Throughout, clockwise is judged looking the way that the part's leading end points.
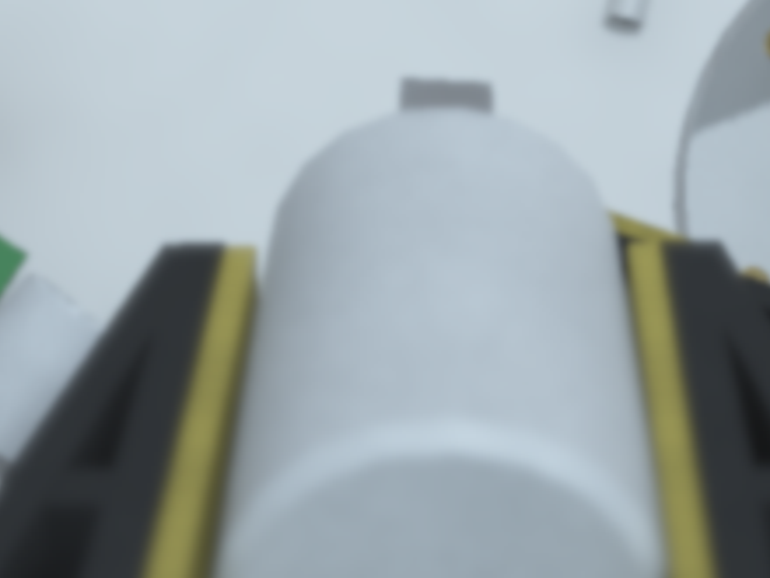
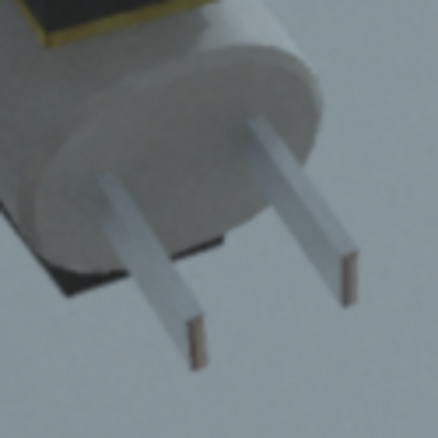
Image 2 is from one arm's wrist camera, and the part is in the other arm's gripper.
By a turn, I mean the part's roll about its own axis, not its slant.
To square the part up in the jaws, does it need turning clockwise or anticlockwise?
Anticlockwise
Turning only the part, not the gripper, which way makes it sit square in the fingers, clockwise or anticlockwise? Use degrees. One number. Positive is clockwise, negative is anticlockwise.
-4
